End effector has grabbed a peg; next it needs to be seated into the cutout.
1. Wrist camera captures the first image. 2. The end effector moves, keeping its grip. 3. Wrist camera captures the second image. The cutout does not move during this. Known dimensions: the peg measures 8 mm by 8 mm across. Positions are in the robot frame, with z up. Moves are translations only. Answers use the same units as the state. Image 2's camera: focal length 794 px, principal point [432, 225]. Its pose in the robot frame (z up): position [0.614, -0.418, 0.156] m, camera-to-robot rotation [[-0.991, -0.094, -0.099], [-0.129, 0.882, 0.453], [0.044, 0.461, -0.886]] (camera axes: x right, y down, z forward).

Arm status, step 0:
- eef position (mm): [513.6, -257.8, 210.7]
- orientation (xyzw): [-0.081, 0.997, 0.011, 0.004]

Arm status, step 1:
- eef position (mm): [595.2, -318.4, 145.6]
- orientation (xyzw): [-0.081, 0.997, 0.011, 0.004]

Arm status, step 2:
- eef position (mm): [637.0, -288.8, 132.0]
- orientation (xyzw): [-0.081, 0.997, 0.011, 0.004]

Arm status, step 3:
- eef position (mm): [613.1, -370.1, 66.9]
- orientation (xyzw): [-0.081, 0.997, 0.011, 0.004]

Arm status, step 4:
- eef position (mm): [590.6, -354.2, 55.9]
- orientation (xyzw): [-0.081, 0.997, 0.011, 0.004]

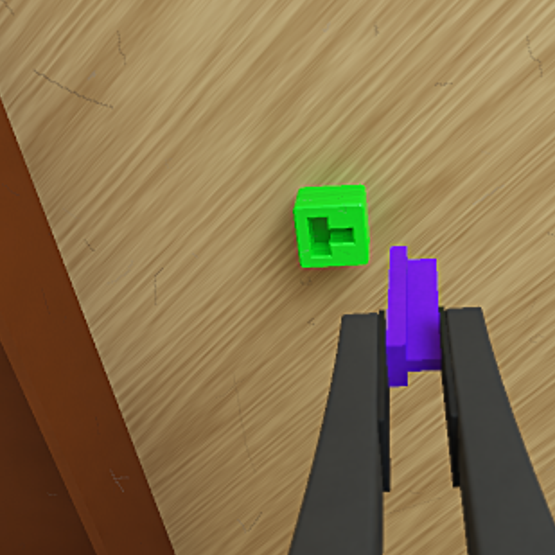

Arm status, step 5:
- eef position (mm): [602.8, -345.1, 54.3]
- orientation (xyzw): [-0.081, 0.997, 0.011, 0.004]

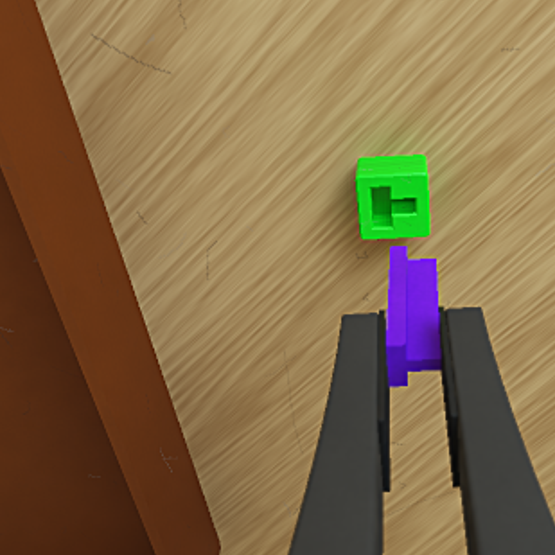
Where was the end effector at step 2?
[637.0, -288.8, 132.0]

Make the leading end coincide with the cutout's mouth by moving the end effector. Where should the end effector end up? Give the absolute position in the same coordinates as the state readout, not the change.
[606.4, -344.5, 30.9]

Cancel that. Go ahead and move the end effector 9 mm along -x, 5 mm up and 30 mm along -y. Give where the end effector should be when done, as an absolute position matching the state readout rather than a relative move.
[593.8, -375.1, 59.3]
